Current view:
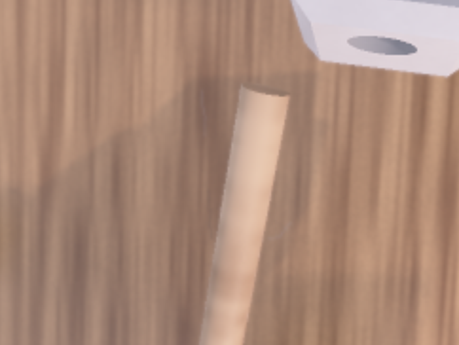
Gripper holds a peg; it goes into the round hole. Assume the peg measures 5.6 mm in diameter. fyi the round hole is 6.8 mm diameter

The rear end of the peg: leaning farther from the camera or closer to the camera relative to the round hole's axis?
farther
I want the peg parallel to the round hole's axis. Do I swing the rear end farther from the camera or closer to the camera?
closer
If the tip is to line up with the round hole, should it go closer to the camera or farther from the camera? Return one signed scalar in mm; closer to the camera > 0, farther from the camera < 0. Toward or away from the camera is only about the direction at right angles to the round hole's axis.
15.0
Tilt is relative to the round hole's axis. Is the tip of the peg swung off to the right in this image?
Yes.
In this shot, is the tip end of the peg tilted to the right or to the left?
It's tilted to the right.
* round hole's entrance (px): (382, 45)
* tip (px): (265, 89)
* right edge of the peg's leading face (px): (289, 94)
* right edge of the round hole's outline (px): (417, 51)
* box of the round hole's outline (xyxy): [347, 36, 417, 55]
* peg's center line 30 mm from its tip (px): (225, 319)
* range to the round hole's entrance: 7.4 cm
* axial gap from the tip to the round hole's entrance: 3.2 mm
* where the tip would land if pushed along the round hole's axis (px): (269, 61)
